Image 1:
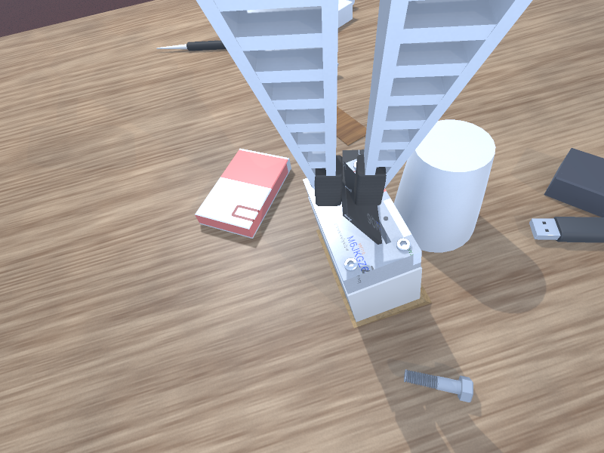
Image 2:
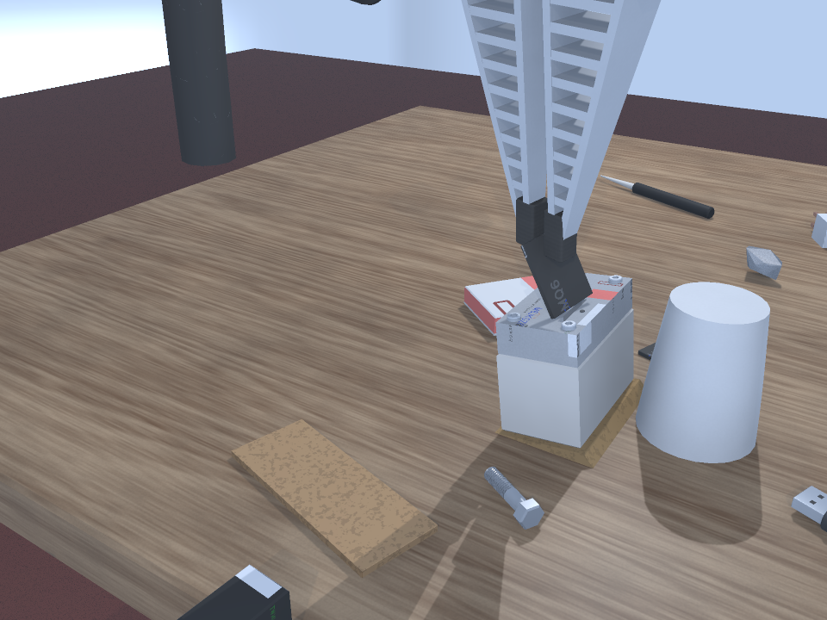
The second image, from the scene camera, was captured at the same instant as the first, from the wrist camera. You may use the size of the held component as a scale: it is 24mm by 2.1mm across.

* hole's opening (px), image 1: [377, 221]
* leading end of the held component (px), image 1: [377, 219]
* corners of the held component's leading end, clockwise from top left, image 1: [372, 197], [376, 195], [382, 243], [377, 244]
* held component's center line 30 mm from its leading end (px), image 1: [345, 189]
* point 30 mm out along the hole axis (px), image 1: [372, 178]
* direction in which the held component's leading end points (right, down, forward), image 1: [0.56, 0.37, 0.74]
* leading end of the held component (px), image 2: [572, 306]
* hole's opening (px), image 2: [572, 310]
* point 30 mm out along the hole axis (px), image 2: [570, 240]
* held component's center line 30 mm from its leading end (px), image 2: [544, 238]
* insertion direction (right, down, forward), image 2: [0.10, 0.92, 0.39]
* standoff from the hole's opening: 1.9 mm
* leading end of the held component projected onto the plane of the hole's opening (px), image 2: [572, 310]
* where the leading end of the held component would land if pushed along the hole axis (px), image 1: [377, 222]
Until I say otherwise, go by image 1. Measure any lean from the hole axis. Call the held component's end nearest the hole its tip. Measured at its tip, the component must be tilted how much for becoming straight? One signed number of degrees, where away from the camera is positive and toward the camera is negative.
-7°
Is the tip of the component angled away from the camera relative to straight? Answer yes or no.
yes
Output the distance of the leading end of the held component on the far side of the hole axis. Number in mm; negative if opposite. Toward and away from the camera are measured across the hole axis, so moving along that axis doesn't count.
-0.1
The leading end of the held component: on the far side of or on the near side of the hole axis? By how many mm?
near side, 0.1 mm
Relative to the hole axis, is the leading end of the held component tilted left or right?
right
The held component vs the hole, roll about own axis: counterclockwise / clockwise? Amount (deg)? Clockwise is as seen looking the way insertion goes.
clockwise, 18°
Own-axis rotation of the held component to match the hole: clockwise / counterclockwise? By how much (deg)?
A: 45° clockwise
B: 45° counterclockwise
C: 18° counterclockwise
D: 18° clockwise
C
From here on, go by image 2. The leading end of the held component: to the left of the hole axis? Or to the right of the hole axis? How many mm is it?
left, 0.1 mm
